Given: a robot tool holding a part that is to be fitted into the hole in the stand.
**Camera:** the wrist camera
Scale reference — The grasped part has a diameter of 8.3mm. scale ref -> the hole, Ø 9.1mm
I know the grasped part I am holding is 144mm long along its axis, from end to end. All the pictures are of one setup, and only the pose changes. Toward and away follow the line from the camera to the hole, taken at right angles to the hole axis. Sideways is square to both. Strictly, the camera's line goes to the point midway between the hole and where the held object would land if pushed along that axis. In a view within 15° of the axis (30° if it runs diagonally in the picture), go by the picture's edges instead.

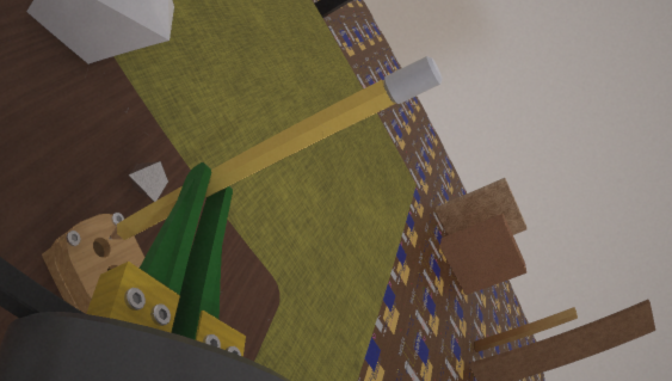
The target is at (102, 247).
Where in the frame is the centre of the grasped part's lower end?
(109, 238)
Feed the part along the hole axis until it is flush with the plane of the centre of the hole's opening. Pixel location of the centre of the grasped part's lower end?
(98, 245)

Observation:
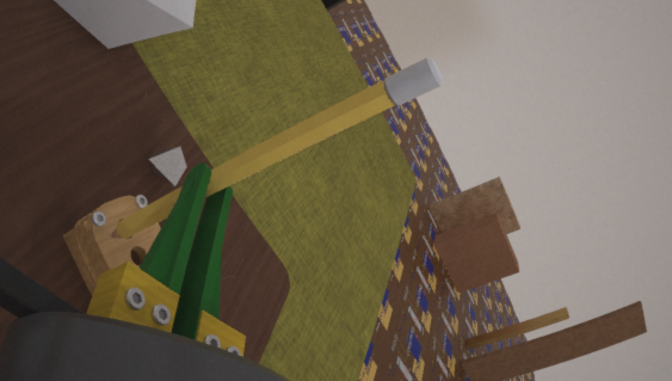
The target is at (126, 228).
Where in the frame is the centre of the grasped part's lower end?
(110, 237)
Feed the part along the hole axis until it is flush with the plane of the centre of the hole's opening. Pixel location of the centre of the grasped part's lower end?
(108, 238)

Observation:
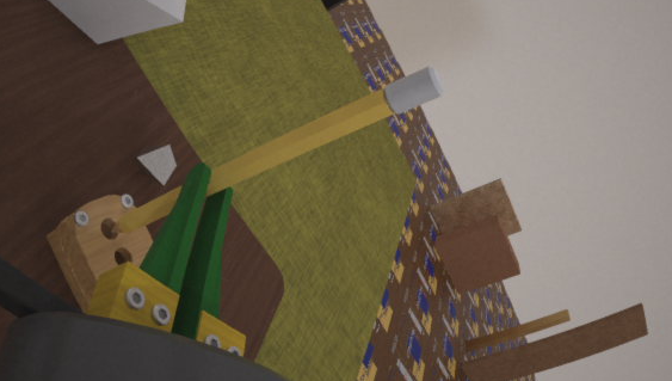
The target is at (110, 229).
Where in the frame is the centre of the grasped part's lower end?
(112, 231)
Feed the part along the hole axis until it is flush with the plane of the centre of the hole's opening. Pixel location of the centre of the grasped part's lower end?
(112, 231)

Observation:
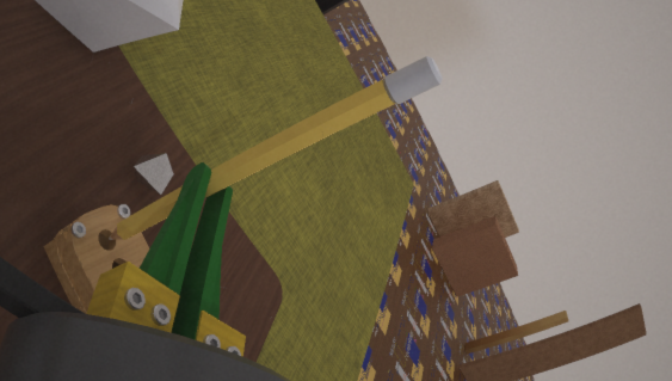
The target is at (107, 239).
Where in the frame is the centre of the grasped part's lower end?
(109, 238)
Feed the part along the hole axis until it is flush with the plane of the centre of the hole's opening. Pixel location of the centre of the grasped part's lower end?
(107, 239)

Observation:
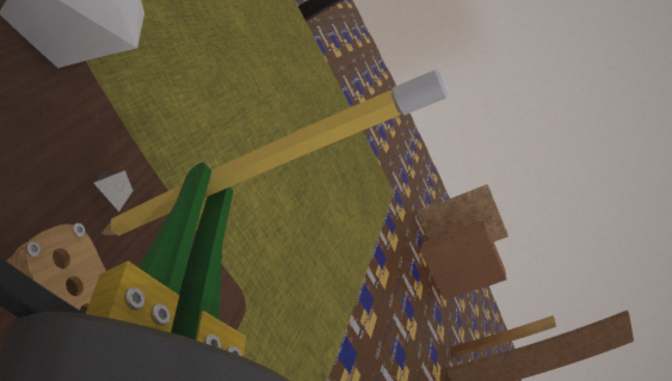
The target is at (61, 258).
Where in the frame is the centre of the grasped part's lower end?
(102, 233)
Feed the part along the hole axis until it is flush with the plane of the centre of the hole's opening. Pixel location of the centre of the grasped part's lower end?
(76, 247)

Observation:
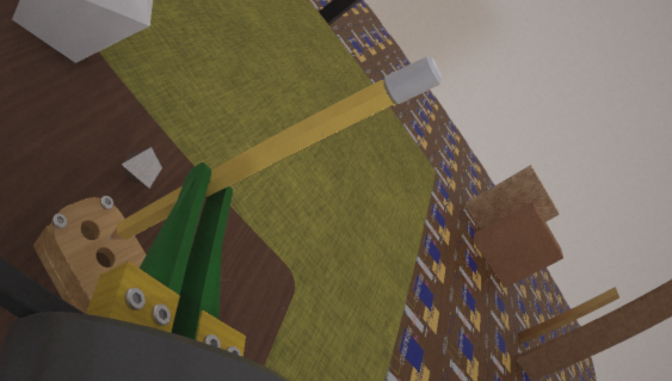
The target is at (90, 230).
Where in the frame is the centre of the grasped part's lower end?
(109, 238)
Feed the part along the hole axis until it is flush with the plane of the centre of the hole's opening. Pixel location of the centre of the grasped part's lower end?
(104, 243)

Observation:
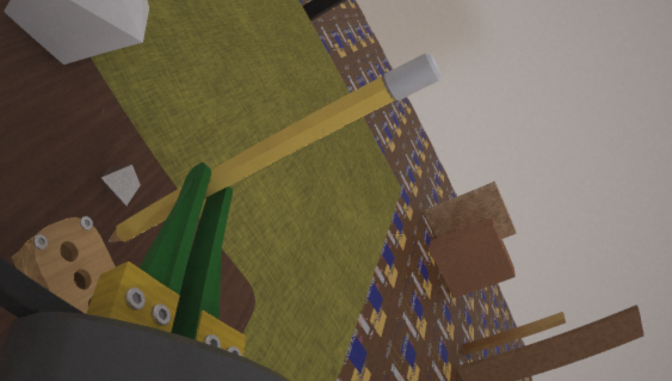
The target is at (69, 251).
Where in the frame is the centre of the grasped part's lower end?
(109, 240)
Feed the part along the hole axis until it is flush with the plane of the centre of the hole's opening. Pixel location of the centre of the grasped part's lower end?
(87, 253)

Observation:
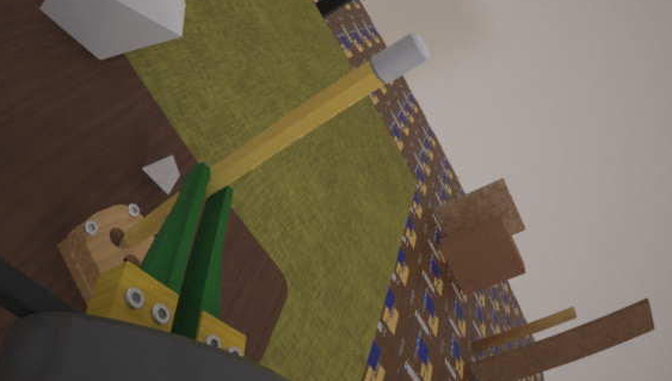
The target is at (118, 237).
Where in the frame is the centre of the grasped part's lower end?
(118, 248)
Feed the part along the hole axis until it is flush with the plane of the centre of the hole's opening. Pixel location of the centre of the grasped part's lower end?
(110, 253)
